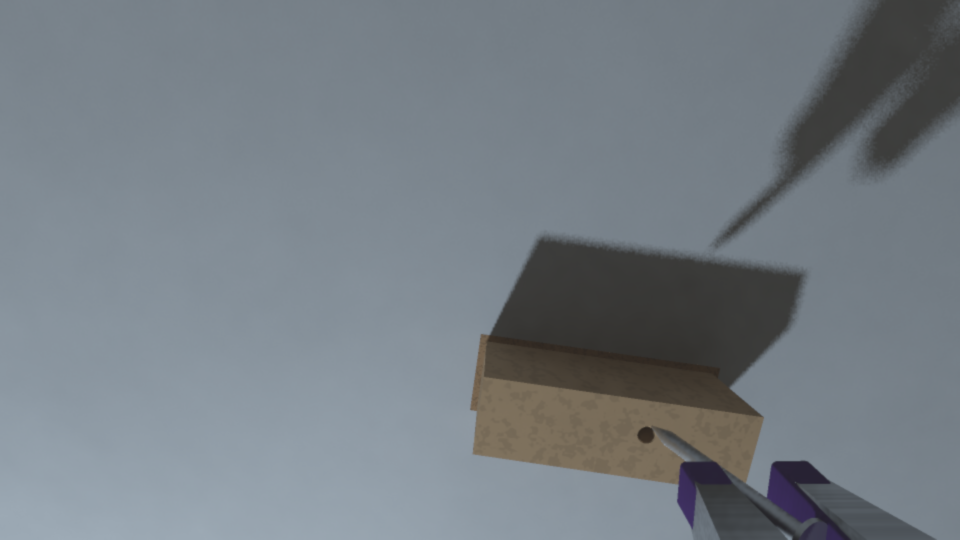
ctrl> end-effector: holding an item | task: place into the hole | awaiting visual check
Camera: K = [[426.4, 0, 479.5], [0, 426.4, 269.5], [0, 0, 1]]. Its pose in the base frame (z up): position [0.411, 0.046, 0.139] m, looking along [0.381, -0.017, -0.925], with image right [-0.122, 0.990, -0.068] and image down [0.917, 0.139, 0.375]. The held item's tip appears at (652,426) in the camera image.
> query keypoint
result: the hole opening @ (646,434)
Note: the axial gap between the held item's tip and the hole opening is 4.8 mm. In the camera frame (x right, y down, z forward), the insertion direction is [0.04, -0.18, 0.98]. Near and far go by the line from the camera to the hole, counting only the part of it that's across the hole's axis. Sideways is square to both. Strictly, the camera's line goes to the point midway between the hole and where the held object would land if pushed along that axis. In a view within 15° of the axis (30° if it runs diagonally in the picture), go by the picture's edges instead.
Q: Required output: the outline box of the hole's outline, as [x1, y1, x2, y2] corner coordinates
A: [638, 427, 655, 442]
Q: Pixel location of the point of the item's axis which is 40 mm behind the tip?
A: (788,525)
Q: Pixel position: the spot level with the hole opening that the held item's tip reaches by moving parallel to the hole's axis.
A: (646,418)
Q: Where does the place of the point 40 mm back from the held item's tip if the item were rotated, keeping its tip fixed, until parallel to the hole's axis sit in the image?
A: (723,534)
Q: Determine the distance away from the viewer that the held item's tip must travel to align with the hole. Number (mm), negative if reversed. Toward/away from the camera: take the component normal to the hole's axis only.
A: 4.9
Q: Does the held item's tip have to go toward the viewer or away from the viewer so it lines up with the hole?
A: Away
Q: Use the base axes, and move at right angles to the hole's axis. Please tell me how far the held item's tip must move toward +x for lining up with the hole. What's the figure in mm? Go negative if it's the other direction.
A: 5.3
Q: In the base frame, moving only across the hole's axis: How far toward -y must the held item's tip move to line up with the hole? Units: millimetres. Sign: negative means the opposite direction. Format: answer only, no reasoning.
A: -1.2
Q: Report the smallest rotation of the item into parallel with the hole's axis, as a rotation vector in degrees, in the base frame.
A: [20, 3, 4]
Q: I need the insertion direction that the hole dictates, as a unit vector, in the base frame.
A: [0.21, 0.00, -0.98]
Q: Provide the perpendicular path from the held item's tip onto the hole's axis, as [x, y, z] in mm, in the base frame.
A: [5.3, 1.2, 1.1]
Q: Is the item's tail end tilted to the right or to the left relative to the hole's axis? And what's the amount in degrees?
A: Right, 18°
